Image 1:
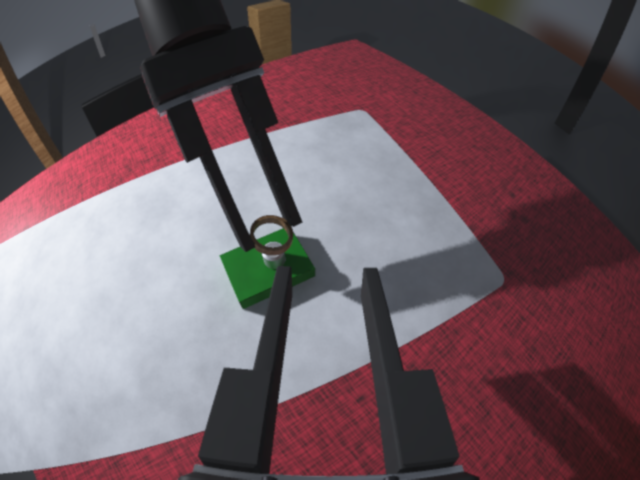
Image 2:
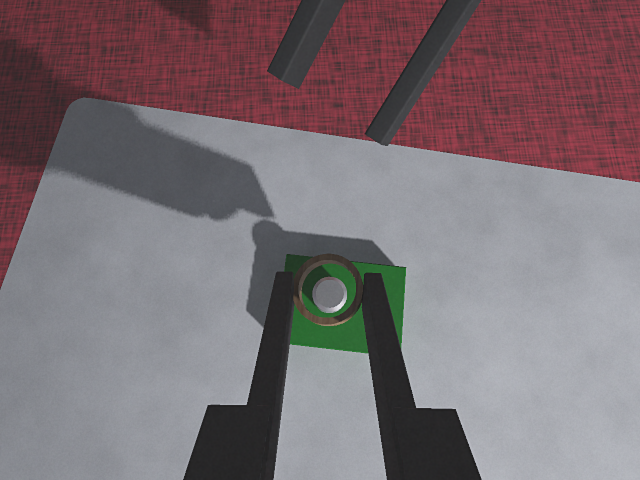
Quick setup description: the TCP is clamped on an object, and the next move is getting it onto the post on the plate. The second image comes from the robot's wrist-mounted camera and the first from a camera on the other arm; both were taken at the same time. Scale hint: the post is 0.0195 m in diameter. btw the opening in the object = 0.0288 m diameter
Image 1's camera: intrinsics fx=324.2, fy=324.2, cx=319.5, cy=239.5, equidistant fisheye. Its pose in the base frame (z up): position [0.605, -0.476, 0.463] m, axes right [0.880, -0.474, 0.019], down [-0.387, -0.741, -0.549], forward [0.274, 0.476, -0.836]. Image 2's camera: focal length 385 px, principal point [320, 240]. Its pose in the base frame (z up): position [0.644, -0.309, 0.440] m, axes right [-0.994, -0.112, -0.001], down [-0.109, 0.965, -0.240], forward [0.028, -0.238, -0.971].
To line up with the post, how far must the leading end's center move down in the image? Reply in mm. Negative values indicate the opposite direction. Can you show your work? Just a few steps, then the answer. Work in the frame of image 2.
Leading end at [329, 290], post at [329, 293]
Gap along the axis ≈ 18.1 mm
Pushed straight on, it lands at [328, 294]
Its miss has a component of 1.0 px down in the image
Scale that way ≈ 1.81 px/mm
Offset = 1.0 / 1.81 = 0.6 mm
So: -0.6
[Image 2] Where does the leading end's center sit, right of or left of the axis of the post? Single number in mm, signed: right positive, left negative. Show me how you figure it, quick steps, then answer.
Leading end at [329, 290], post at [329, 293]
Gap along the axis ≈ 18.1 mm
Pushed straight on, it lands at [328, 294]
Its miss has a component of 1.4 px left
Scale that way ≈ 1.8 px/mm
Offset = 1.4 / 1.8 = 0.8 mm
So: -0.8
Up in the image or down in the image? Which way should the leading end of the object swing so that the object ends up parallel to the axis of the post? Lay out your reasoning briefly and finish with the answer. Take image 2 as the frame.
Leading end at [329, 290]
10 mm back along its center line: [326, 287]
If it were straight, that would be at [329, 288]
The difference has a component of 1.7 px up in the image
At about 2.07 px/mm, that's 1.7 / 2.07 = 0.8 mm
Its top leans asin(0.8 / 10) = 5° that way, so its leading end points down in the image
So: up
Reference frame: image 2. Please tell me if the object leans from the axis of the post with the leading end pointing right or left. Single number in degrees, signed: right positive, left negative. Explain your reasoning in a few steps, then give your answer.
Leading end at [329, 290]
10 mm back along its center line: [326, 287]
If it were straight, that would be at [329, 288]
The difference has a component of 3.6 px left
At about 2.07 px/mm, that's 3.6 / 2.07 = 1.7 mm
Its top leans asin(1.7 / 10) = 10° that way, so its leading end points right
So: 10
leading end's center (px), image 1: [271, 237]
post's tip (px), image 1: [272, 249]
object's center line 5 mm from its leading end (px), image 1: [271, 233]
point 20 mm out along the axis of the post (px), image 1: [270, 237]
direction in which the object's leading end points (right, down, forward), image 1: [-0.21, 0.56, 0.80]
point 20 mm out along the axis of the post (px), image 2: [330, 289]
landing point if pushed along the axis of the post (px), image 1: [273, 249]
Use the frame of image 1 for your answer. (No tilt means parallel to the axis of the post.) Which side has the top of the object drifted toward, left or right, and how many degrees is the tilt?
Right, 11°
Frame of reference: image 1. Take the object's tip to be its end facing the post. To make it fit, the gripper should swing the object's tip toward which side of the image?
Right
